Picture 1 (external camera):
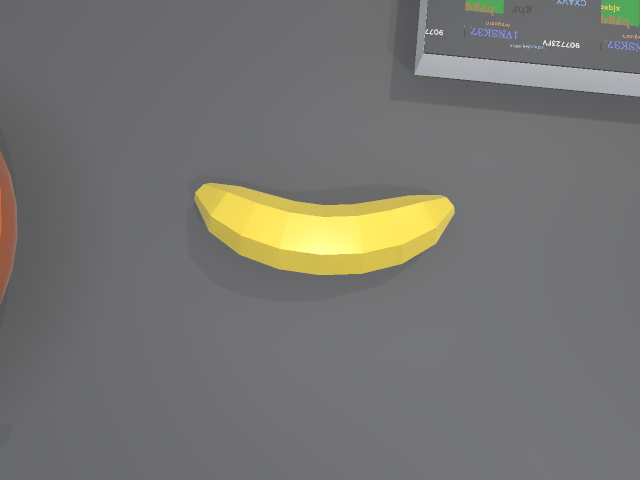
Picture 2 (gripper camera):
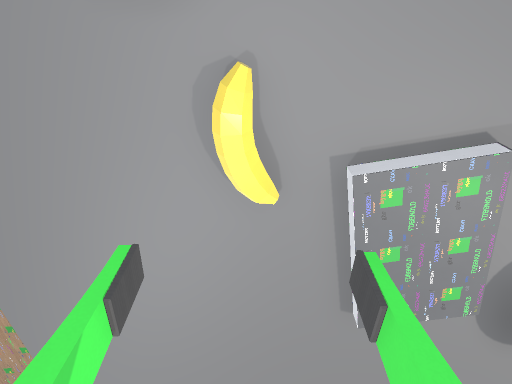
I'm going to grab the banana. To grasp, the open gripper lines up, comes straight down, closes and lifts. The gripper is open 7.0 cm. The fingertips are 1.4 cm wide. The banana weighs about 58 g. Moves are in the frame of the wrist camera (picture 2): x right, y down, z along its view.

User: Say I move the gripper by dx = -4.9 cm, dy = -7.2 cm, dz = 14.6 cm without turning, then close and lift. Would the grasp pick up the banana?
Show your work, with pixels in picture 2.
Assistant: Open fingertips: [145, 128] and [235, 131]
Their height above the table: 1.3 cm
Way in: a finger hits the banana at [236, 146].
Answer: No
